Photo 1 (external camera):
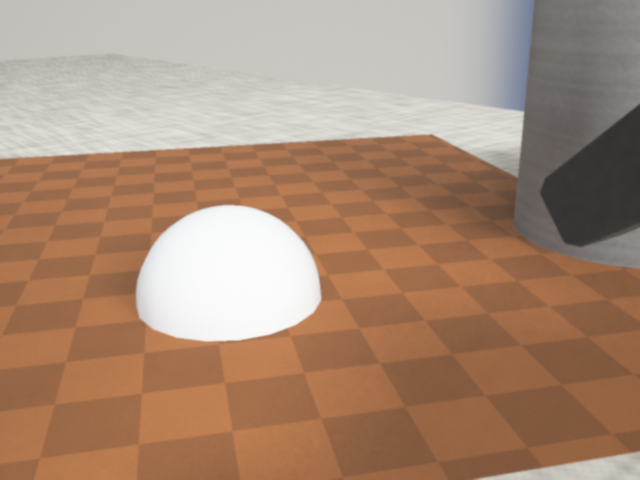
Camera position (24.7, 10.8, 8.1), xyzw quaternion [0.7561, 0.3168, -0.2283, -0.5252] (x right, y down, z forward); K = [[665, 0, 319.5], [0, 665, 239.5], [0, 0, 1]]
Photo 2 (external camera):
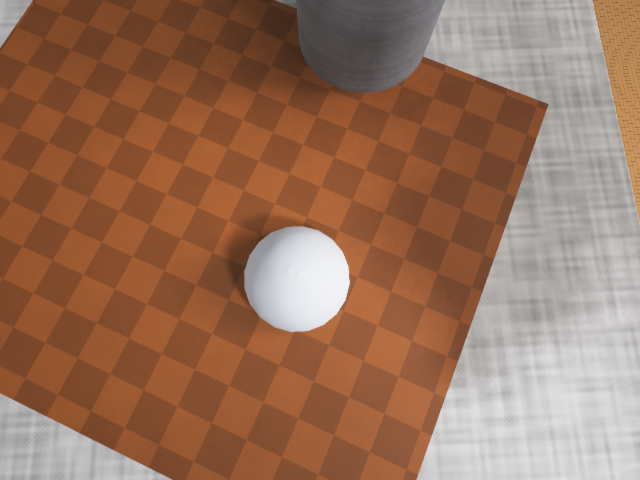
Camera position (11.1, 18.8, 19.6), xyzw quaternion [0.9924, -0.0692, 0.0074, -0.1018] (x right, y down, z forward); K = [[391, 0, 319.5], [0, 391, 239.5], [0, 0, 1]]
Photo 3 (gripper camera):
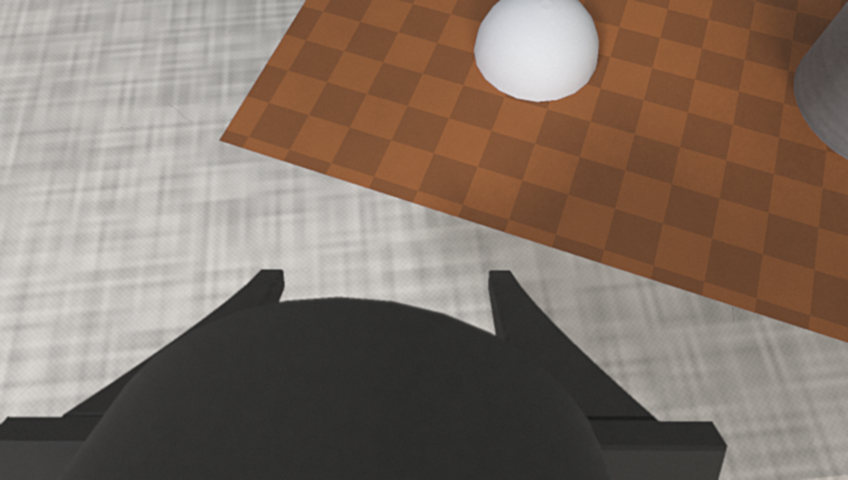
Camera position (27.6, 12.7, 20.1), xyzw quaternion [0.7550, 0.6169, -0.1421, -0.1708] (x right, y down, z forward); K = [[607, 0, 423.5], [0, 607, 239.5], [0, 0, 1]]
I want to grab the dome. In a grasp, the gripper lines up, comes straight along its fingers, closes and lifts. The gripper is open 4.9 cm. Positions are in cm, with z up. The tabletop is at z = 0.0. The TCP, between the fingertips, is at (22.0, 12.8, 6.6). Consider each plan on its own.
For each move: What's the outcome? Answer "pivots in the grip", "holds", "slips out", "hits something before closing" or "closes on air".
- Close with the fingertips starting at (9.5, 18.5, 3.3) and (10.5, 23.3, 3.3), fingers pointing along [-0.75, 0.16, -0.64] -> closes on air
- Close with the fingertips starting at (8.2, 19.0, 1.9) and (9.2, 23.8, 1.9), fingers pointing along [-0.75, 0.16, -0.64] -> slips out
